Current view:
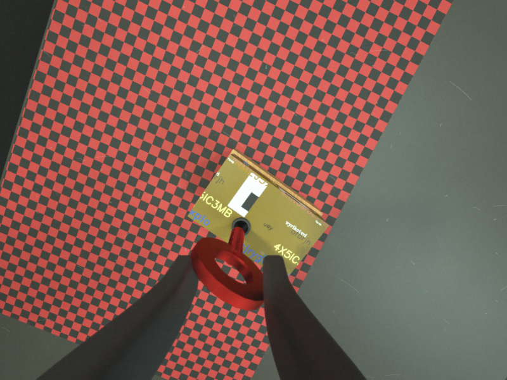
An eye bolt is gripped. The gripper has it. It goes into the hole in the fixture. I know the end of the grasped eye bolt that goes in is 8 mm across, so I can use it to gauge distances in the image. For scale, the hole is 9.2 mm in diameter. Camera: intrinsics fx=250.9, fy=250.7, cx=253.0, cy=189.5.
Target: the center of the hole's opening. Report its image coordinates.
(240, 227)
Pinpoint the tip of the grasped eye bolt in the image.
(237, 233)
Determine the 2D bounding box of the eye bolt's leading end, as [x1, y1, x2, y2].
[231, 226, 244, 239]
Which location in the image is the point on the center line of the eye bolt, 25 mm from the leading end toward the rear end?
(234, 250)
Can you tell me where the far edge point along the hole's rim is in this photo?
(239, 234)
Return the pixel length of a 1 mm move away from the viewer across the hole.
1.5
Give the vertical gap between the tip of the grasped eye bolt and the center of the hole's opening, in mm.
9.5
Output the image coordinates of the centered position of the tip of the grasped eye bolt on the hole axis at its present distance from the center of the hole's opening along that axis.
(240, 232)
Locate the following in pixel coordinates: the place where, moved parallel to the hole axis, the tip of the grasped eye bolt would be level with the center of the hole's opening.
(238, 228)
